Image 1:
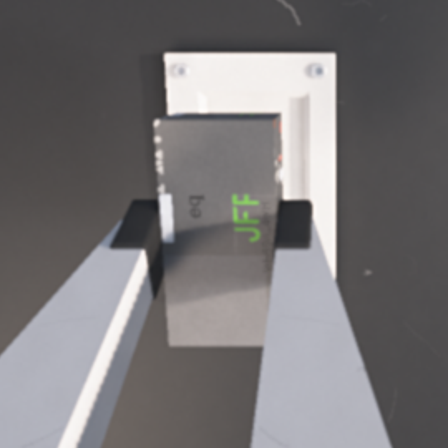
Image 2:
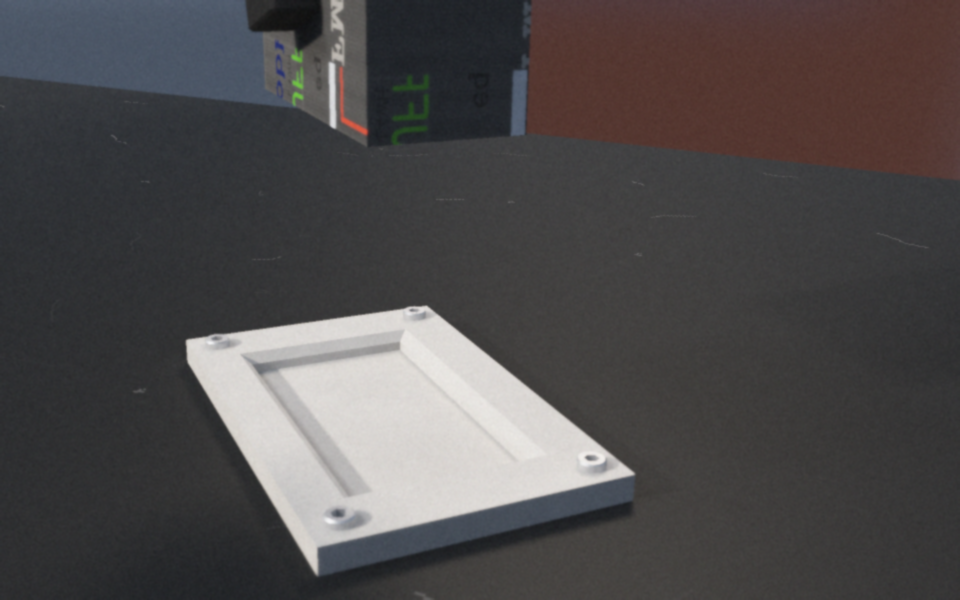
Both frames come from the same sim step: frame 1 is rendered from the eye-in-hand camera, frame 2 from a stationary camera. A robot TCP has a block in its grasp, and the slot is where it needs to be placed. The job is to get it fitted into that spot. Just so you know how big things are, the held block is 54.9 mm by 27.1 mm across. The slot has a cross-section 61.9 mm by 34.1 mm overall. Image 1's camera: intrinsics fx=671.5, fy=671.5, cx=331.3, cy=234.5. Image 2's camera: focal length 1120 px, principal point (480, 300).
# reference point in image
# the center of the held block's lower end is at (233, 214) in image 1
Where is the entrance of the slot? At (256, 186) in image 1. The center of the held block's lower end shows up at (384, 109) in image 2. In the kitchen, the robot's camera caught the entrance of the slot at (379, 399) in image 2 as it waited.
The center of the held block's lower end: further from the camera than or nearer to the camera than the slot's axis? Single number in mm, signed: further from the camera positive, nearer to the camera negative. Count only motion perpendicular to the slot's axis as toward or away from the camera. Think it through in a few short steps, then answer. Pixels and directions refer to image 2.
Image 2: leading end at (384, 109), slot at (379, 399)
Image 1: leading end at (233, 214), slot at (256, 186)
Let g be the gap along the axis, d the offset away from image 2's camera, and s the offset to the right in image 2
s ≈ 1.1 mm
In image 2 it looks 50.6 mm out along the axis: 0.91 g + 0.42 d = 50.6
In image 1 it looks 9.8 mm out along the axis: 0.22 g + 0.96 d + 0.16 s = 9.8
Solving: g = 57.0 mm, d = -3.0 mm
Answer: -3.0
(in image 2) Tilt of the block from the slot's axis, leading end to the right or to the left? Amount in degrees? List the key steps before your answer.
Leading end at (384, 109)
10 mm back along its center line: (383, 52)
If it were straight, that would be at (384, 52)
The difference has a component of 0.1 px to the left
At about 5.82 px/mm, that's 0.1 / 5.82 = 0.0 mm
Its rear end leans asin(0.0 / 10) = 0° that way
Answer: 0 deg
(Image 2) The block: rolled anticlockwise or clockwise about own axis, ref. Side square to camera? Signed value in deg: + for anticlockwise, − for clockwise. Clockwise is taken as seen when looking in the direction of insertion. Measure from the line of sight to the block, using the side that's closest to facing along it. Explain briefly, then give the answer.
Across its leading end, its midline runs from (309, 114) to (454, 105)
Square to the camera, that would run from (306, 109) to (461, 110)
So it's rolled about 21° anticlockwise
Answer: 21
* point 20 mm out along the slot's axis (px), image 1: (250, 197)
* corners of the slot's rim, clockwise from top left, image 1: (204, 97), (304, 97), (305, 269), (212, 269)
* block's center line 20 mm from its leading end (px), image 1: (222, 233)
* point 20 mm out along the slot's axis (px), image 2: (379, 303)
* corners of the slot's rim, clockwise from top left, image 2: (251, 355), (400, 333), (532, 452), (351, 490)
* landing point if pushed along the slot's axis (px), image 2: (385, 406)
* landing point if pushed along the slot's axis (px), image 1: (256, 177)
